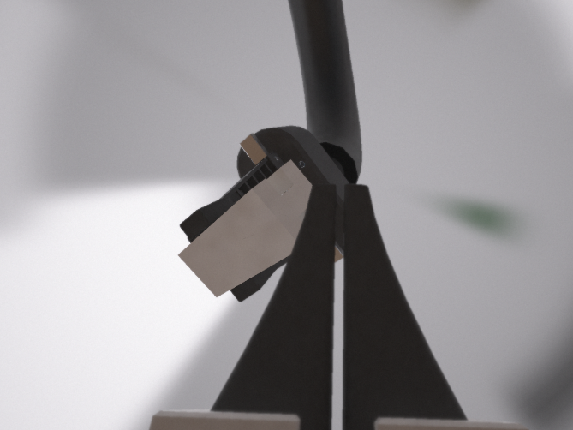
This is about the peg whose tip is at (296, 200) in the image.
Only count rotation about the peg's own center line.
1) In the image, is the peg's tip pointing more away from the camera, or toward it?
toward
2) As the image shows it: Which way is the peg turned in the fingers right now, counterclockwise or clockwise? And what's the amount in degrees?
counterclockwise, 4°
